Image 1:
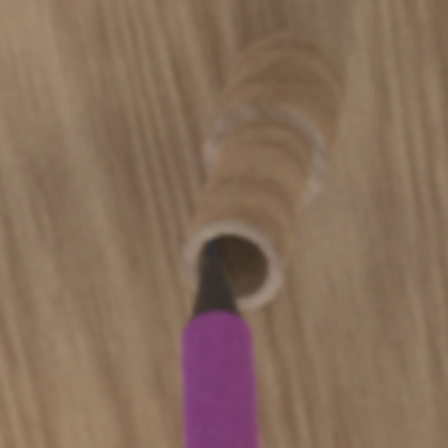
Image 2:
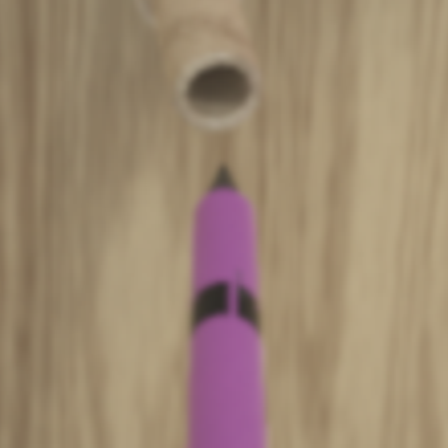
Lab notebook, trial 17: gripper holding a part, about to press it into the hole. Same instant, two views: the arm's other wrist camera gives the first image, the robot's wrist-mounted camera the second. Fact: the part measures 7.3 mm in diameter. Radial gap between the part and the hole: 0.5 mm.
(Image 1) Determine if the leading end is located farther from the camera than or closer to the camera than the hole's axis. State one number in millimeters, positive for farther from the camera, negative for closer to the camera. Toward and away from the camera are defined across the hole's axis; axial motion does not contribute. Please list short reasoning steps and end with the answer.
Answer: Image 1: leading end at [212, 240], hole at [231, 267]
Image 2: leading end at [223, 167], hole at [218, 93]
Let g be the gap along the axis, d the offset away from image 1's camera, and s the offset to the right in image 1
s ≈ -3.0 mm
In image 1 it looks -2.1 mm out along the axis: 0.53 g + 0.85 d + 0.01 s = -2.1
In image 2 it looks 8.8 mm out along the axis: 0.57 g - 0.62 d - 0.54 s = 8.8
Solving: g = 5.9 mm, d = -6.1 mm
Final answer: -6.1

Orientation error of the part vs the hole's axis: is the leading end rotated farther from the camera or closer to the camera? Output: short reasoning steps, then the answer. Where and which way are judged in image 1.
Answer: Leading end at [212, 240]
20 mm back along its center line: [218, 372]
If it were straight, that would be at [178, 340]
The difference has a component of 21.9 px farther from the camera
At about 8.41 px/mm, that's 21.9 / 8.41 = 2.6 mm
Its back end leans asin(2.6 / 20) = 7° that way, so its leading end points closer to the camera
Final answer: Closer

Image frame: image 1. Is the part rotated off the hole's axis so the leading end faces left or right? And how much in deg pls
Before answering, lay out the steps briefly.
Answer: Leading end at [212, 240]
20 mm back along its center line: [218, 372]
If it were straight, that would be at [178, 340]
The difference has a component of 48.1 px right
At about 10.09 px/mm, that's 48.1 / 10.09 = 4.8 mm
Its back end leans asin(4.8 / 20) = 14° that way, so its leading end points left
Final answer: 14° left
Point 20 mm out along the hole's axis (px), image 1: [201, 366]
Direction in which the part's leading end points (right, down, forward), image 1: [-0.04, -0.57, 0.82]
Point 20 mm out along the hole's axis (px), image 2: [244, 190]
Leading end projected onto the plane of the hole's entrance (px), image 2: [216, 139]
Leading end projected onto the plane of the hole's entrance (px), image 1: [221, 213]

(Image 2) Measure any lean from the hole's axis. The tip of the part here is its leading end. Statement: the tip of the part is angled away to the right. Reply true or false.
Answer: true
